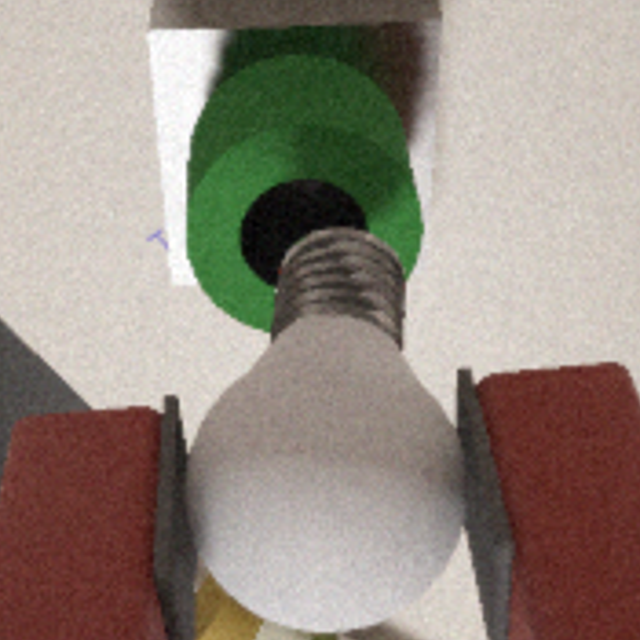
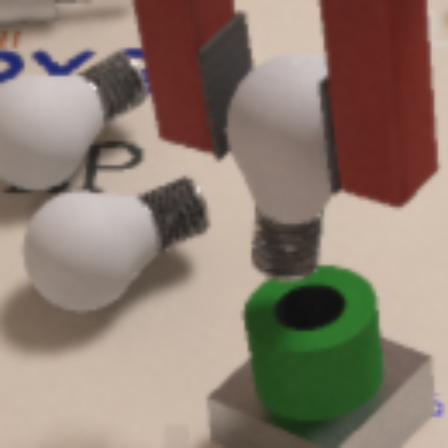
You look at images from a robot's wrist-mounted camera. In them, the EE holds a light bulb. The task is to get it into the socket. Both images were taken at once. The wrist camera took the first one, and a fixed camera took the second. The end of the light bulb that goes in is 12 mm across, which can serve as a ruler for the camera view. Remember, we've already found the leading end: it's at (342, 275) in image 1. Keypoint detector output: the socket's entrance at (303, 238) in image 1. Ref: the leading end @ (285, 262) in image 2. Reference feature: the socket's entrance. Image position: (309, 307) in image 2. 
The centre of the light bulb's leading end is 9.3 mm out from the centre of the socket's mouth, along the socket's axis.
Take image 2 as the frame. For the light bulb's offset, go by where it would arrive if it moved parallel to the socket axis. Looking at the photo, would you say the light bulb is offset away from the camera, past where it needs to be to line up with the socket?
Yes
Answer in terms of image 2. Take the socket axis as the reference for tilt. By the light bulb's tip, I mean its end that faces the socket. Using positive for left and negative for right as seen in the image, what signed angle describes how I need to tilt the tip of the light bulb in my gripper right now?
-11°
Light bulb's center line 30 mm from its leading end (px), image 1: (322, 531)
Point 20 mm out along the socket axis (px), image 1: (314, 356)
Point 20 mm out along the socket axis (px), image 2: (297, 211)
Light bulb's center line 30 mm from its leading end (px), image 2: (297, 103)
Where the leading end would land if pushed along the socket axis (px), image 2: (291, 306)
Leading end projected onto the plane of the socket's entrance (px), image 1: (335, 224)
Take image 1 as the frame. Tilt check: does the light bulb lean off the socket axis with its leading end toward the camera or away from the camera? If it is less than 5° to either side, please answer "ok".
Toward
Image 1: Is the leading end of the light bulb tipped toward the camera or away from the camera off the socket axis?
Toward
